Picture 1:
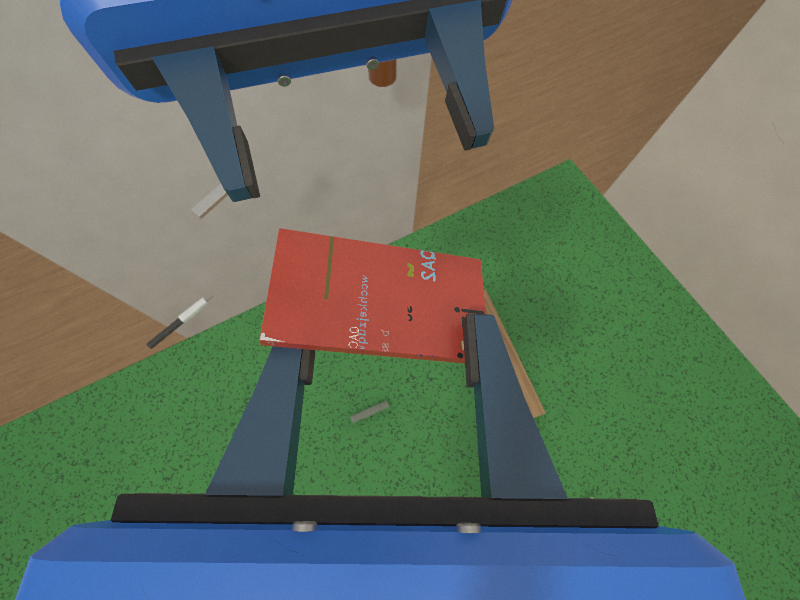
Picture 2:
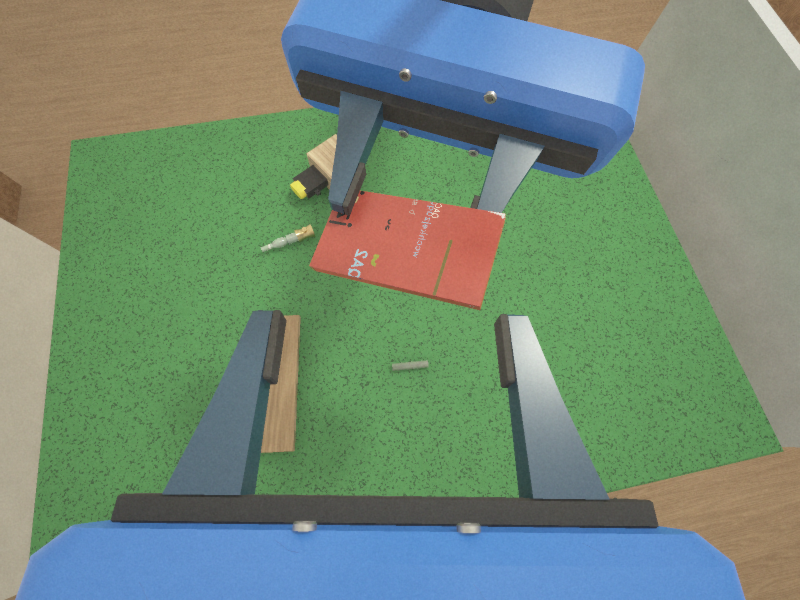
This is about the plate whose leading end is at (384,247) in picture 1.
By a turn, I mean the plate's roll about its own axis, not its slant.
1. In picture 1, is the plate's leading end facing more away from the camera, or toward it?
Away

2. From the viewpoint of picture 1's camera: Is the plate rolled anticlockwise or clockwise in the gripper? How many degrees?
Clockwise, 14 degrees
